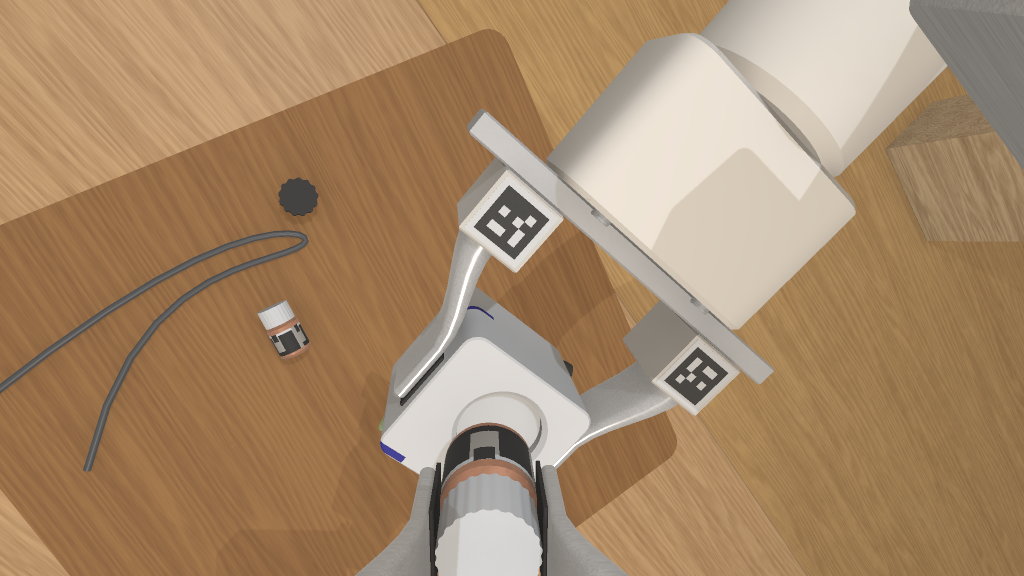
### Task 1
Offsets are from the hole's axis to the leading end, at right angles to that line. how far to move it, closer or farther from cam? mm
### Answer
closer, 1.4 mm
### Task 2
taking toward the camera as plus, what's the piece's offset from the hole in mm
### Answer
-1.4 mm
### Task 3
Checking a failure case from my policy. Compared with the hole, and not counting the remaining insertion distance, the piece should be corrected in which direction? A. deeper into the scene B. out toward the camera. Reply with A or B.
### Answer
B
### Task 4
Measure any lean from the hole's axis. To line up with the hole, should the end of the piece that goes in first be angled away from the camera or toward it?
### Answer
toward
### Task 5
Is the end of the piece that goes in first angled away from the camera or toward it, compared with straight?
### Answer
away
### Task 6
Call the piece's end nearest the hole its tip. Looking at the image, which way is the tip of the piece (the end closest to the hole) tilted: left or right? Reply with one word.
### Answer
right
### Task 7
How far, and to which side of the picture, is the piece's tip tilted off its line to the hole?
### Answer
4° to the right
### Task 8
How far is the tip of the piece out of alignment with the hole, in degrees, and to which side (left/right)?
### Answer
4 degrees, right
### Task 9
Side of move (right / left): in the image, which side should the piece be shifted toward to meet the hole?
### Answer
Right
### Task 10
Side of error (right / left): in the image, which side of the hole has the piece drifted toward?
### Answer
Left
